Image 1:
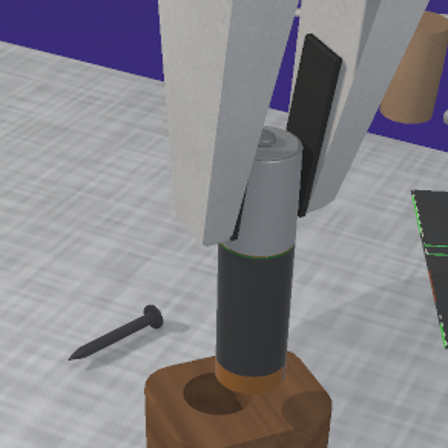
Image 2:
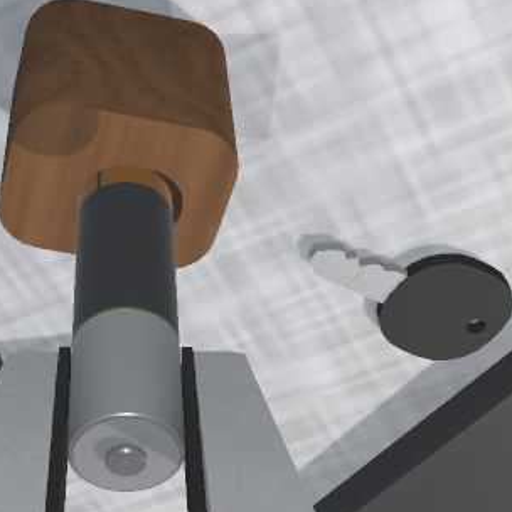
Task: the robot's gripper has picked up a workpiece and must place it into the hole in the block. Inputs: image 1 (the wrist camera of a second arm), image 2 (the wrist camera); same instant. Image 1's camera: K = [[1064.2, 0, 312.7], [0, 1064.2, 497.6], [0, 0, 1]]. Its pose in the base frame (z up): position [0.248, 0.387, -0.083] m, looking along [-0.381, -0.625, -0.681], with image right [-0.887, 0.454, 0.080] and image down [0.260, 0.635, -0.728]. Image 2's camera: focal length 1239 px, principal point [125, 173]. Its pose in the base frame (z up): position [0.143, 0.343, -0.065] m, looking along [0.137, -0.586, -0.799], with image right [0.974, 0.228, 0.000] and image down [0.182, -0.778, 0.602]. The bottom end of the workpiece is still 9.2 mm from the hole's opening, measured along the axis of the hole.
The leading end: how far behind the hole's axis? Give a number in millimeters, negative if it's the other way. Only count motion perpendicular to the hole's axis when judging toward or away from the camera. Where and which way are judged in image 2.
-8.1
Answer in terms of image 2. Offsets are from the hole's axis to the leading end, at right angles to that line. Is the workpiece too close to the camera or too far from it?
Too close
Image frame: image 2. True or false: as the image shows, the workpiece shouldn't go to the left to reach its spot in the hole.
True
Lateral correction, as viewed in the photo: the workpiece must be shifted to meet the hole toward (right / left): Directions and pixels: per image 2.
Right
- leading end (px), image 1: [250, 374]
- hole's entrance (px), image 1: [218, 393]
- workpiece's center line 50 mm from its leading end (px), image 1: [261, 141]
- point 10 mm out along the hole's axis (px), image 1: [218, 354]
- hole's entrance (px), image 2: [137, 204]
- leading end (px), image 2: [125, 200]
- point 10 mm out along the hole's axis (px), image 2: [138, 244]
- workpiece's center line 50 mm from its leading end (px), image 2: [126, 455]
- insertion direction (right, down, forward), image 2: [0.00, -0.60, 0.80]
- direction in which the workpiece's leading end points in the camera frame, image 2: [0.00, -0.60, 0.80]
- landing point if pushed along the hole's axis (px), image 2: [125, 164]
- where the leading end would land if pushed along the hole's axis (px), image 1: [248, 409]
